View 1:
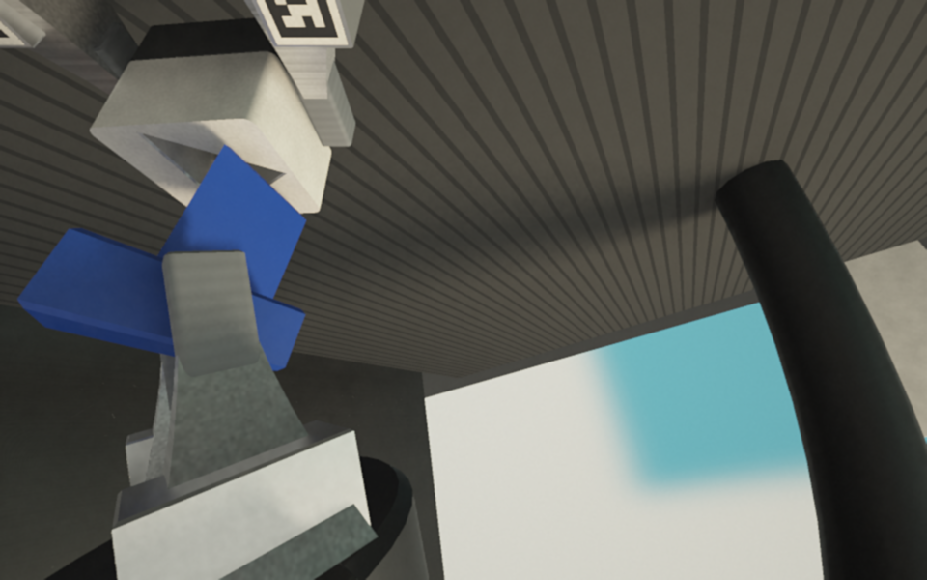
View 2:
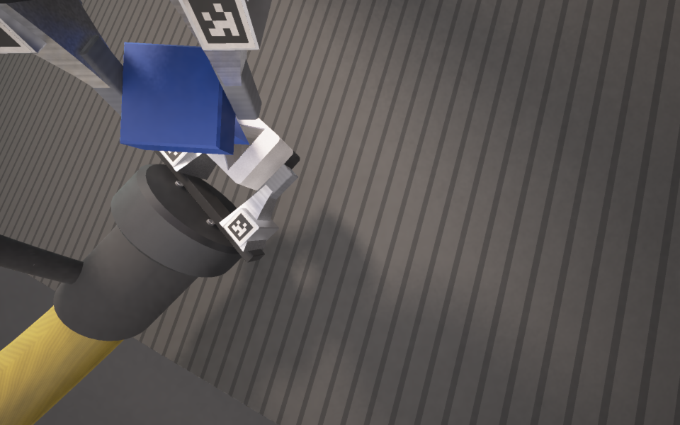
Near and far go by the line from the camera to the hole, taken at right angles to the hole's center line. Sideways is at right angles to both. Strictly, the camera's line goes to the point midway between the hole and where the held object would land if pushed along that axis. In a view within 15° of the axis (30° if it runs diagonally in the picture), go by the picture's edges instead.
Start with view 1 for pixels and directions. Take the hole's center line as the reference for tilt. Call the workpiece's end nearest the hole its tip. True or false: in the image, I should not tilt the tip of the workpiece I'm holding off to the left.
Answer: False

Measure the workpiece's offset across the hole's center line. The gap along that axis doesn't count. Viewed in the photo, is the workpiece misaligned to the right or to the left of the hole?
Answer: Right

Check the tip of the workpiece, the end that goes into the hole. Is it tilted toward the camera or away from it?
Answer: Toward the camera

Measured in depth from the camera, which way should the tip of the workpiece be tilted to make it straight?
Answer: Away from the camera
